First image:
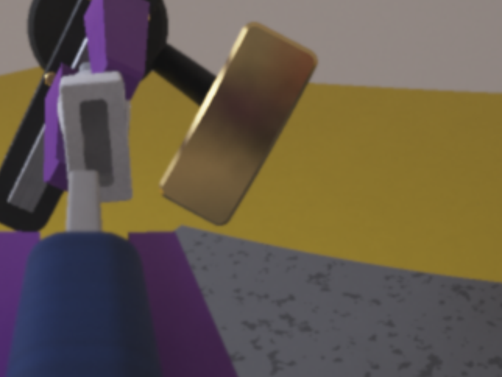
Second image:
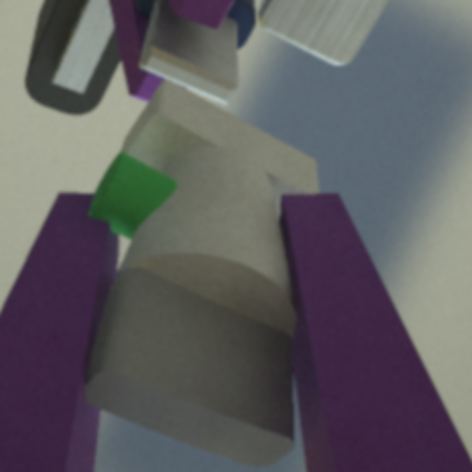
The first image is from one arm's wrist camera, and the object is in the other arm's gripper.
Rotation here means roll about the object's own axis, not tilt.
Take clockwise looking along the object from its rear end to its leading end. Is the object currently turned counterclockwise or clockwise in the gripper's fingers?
clockwise
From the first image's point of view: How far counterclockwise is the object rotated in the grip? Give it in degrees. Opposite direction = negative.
30
